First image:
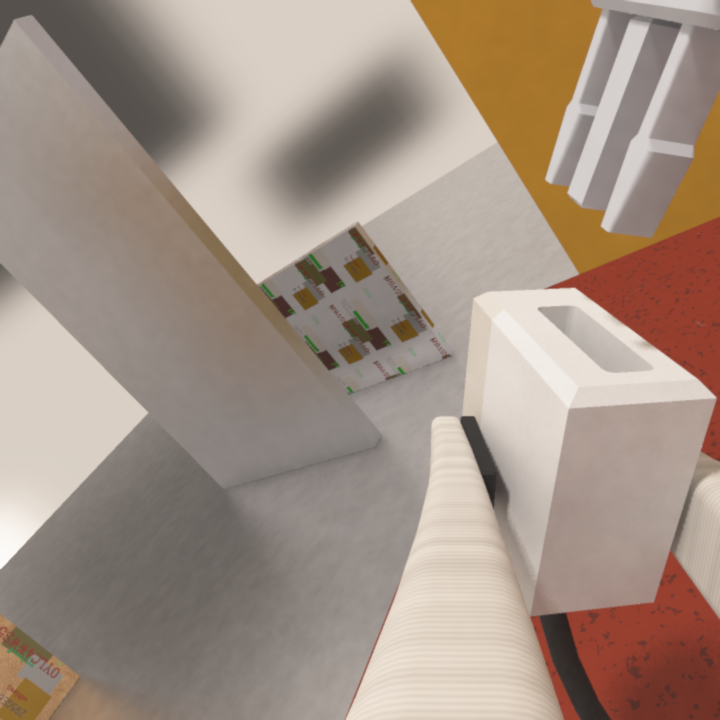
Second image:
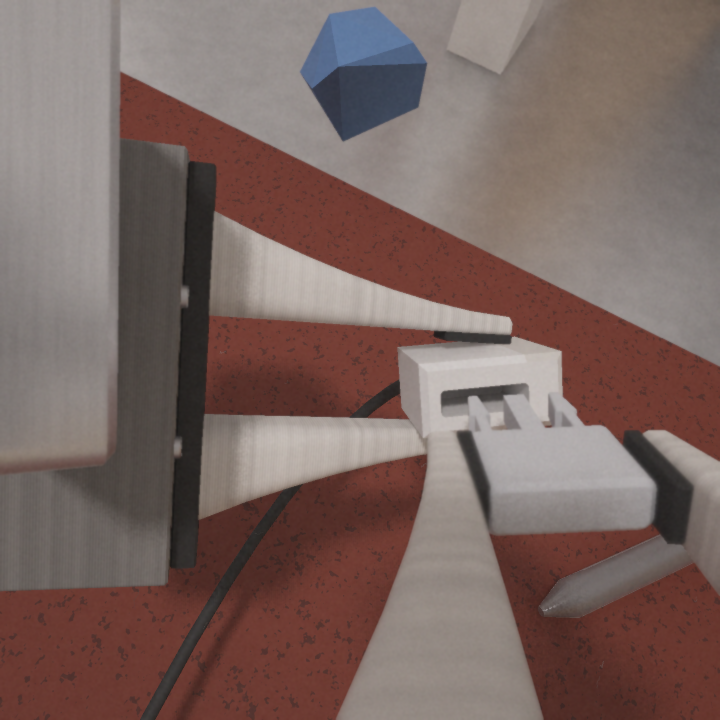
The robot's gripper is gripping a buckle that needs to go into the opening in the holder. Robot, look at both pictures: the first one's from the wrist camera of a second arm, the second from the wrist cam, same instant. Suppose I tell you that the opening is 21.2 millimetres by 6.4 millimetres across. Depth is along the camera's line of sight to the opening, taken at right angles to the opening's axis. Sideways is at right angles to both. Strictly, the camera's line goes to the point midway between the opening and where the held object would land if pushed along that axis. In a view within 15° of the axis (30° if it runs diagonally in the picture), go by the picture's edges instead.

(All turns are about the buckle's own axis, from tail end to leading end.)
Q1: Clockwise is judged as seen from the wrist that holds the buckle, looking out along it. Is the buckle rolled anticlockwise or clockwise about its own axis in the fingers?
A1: anticlockwise

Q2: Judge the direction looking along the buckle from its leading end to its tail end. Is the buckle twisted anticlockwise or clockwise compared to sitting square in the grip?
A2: clockwise

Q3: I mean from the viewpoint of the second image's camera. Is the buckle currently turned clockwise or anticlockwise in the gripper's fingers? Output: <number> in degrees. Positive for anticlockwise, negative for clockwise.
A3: 3.0

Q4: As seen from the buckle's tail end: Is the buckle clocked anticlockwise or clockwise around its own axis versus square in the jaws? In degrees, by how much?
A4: anticlockwise, 3.0°
